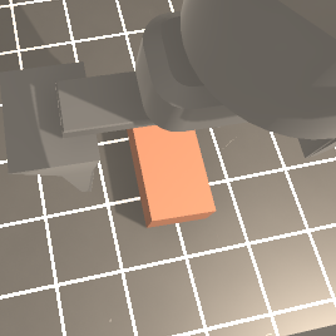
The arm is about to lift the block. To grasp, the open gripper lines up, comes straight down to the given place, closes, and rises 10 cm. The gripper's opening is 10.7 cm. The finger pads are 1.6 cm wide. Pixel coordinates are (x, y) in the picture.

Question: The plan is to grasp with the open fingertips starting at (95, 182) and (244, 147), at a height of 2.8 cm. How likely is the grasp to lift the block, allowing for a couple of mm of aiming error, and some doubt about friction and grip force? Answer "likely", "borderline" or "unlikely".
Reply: borderline
